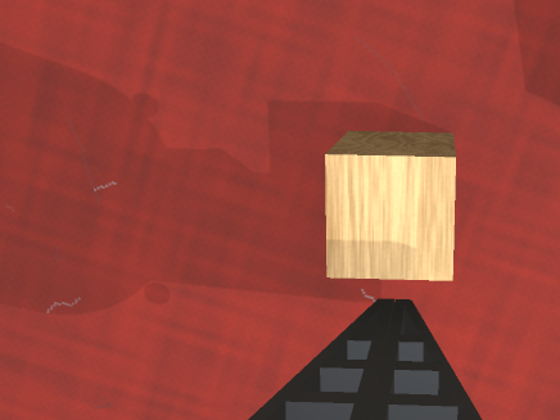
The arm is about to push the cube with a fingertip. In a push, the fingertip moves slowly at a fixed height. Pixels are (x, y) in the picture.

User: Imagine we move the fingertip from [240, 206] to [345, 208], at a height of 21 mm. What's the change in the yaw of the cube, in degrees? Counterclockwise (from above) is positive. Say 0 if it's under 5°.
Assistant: 0
